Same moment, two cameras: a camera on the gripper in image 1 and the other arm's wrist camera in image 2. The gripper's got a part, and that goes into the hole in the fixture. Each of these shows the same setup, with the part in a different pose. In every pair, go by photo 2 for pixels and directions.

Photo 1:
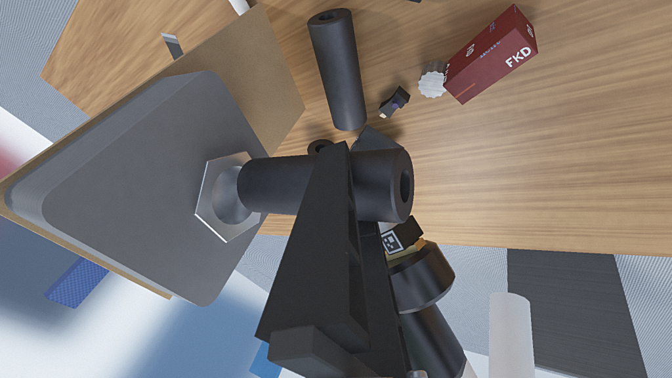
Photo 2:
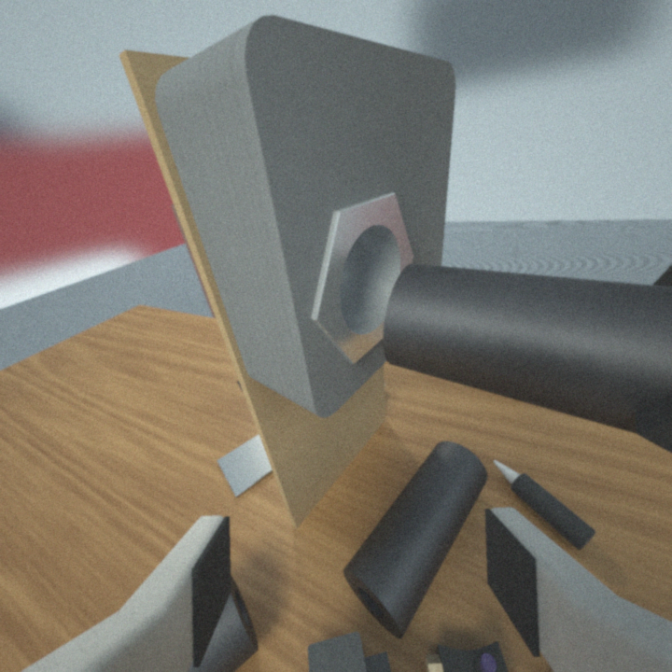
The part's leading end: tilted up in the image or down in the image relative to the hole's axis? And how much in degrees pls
Down, 3°
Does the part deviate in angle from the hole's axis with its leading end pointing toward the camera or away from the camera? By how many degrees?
Toward, 5°
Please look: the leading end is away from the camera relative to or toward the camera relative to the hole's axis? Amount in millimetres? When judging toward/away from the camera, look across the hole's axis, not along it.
Away, 5 mm
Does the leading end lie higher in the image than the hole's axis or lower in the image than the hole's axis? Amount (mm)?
Lower, 10 mm
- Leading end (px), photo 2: (405, 315)
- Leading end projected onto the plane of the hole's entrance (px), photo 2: (374, 308)

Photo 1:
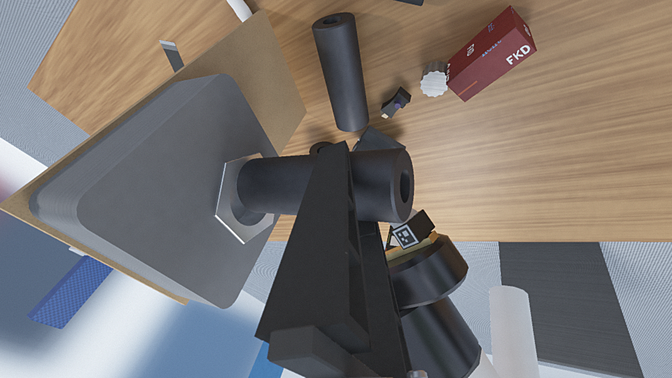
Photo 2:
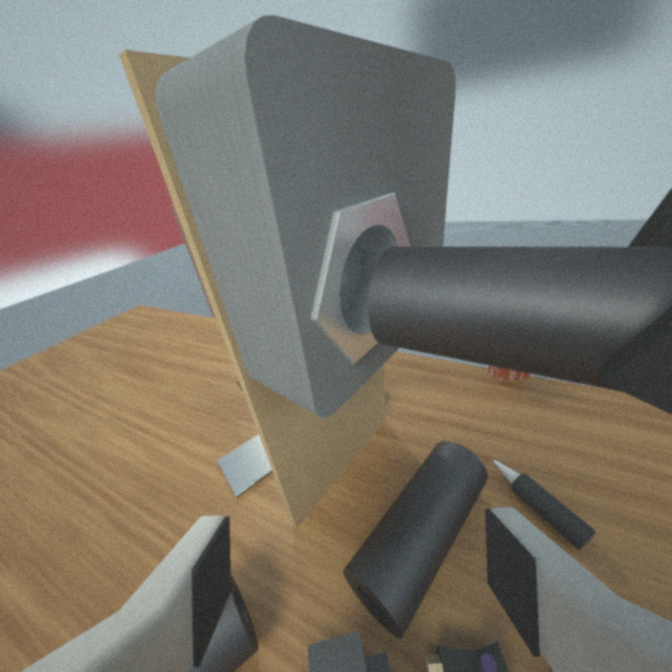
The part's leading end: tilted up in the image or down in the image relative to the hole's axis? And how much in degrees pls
Down, 6°
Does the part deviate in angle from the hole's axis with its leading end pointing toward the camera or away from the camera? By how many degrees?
Toward, 4°
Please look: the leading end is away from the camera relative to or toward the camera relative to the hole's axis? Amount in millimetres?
Away, 7 mm
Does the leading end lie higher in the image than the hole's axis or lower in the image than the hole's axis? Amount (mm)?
Lower, 4 mm
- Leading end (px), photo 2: (391, 296)
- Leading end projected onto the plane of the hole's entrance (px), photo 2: (380, 294)

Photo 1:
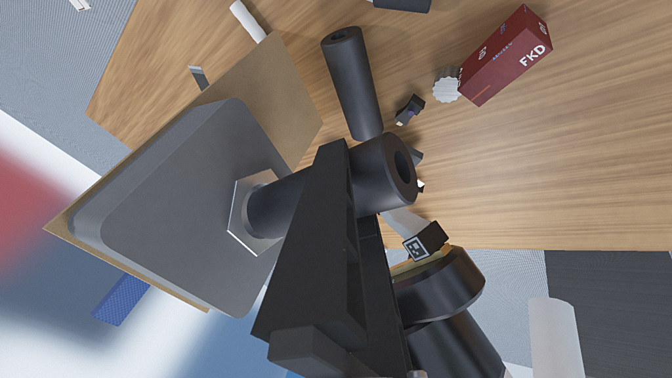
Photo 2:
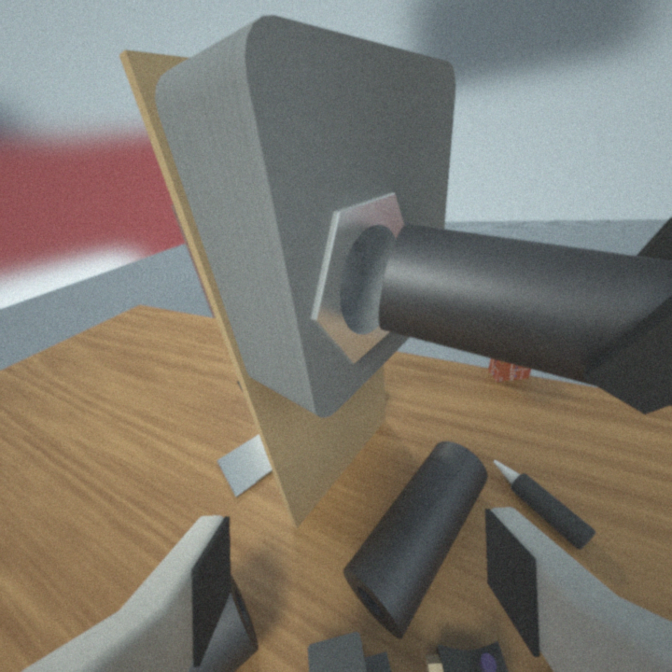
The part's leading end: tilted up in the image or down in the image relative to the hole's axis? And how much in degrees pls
Up, 1°
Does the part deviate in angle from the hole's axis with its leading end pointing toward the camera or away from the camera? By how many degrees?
Toward, 17°
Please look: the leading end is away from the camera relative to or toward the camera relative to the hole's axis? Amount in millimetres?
0 mm
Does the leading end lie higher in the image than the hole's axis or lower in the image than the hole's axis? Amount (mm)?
Higher, 3 mm
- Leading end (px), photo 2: (395, 279)
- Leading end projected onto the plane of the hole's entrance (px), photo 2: (375, 275)

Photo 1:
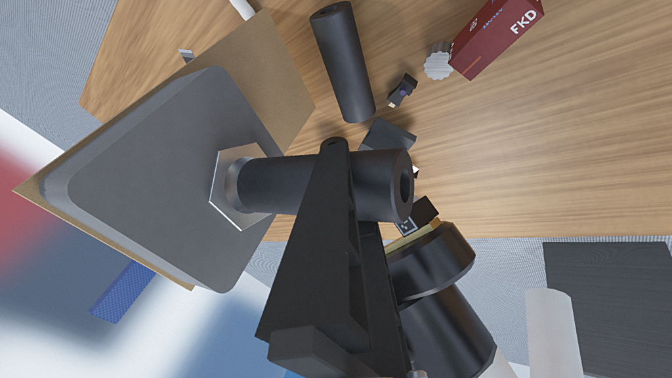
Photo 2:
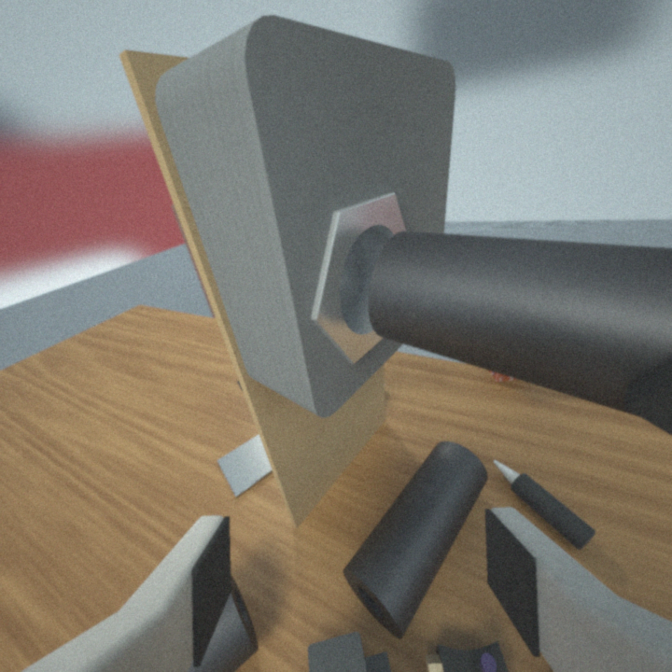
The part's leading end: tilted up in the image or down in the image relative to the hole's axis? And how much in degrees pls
0°
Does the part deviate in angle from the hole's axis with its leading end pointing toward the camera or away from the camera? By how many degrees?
0°
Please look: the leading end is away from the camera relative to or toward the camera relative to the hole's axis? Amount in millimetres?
0 mm
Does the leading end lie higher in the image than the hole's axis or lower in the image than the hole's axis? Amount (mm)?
0 mm
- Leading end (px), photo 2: (397, 286)
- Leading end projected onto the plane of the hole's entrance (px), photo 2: (373, 282)

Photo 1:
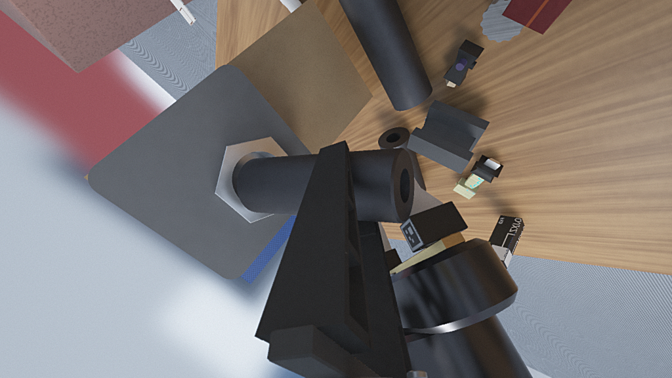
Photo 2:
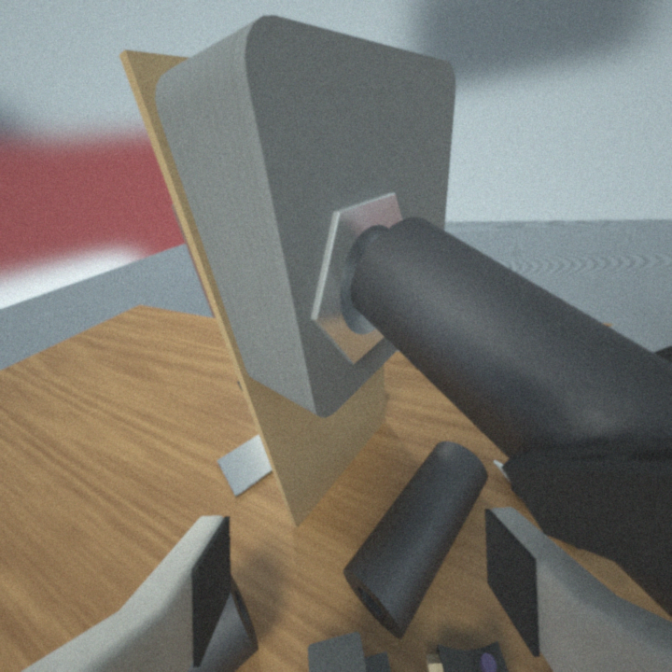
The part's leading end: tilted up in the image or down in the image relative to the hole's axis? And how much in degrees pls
Up, 24°
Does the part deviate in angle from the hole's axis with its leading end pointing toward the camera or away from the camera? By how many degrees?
Away, 7°
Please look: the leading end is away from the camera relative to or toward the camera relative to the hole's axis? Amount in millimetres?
Toward, 2 mm
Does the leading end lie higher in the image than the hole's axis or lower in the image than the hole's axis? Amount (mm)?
Higher, 5 mm
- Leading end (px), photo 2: (394, 270)
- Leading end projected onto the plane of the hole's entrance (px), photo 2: (373, 267)

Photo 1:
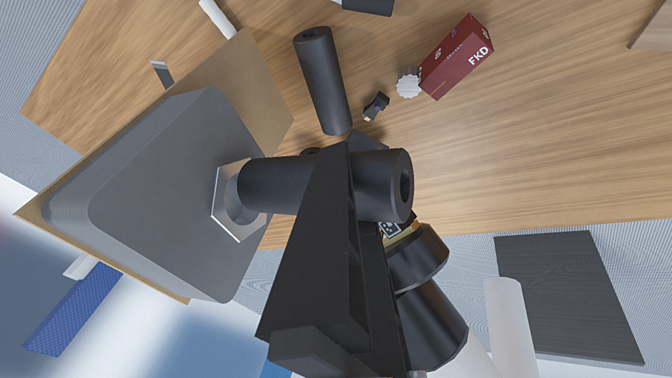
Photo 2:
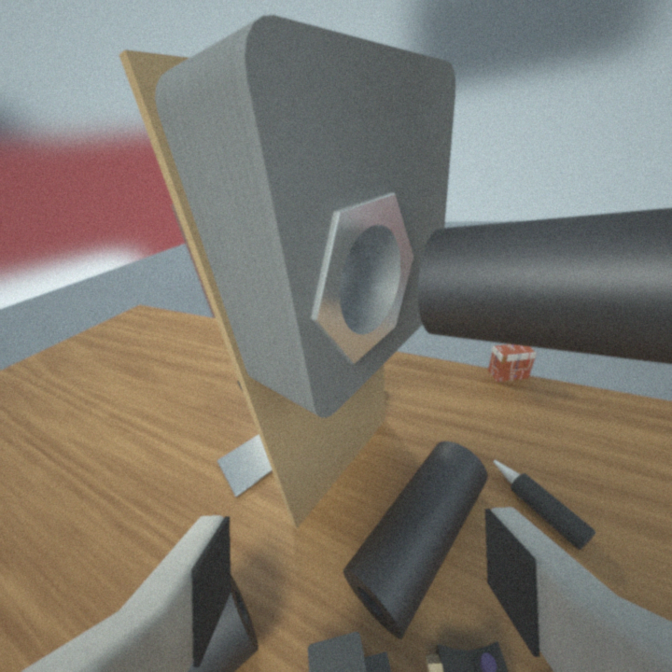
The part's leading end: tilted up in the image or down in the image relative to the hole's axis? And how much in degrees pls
Down, 8°
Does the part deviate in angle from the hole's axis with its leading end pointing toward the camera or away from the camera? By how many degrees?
Toward, 1°
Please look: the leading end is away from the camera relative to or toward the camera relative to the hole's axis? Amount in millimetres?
Away, 12 mm
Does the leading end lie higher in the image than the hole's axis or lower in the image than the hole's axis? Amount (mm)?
Higher, 4 mm
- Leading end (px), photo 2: (438, 283)
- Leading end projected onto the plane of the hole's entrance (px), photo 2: (390, 275)
